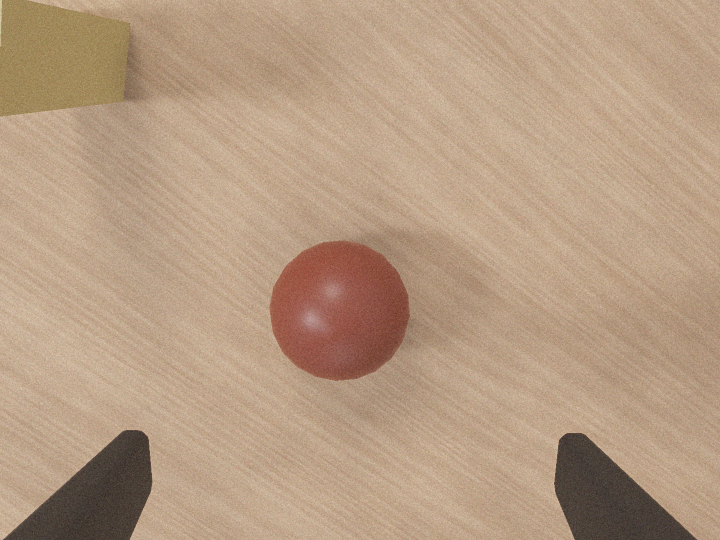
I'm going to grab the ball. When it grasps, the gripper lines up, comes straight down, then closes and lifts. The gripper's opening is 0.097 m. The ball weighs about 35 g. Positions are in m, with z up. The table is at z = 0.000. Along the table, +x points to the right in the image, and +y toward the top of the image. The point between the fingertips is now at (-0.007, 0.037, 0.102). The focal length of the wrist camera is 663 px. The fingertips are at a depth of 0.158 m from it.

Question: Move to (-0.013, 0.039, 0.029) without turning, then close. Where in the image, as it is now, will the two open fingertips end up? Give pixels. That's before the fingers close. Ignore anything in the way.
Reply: (196, 335) and (479, 338)

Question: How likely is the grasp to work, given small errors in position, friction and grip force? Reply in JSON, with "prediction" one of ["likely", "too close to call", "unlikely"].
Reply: {"prediction": "likely"}

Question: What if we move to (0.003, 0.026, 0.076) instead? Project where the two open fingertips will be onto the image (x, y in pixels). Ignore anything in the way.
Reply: (218, 443) and (562, 445)

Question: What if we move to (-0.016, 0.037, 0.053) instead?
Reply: (169, 370) and (483, 372)

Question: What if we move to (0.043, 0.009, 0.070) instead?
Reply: (358, 481) and (683, 483)

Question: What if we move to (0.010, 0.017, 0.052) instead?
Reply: (255, 424) and (557, 426)
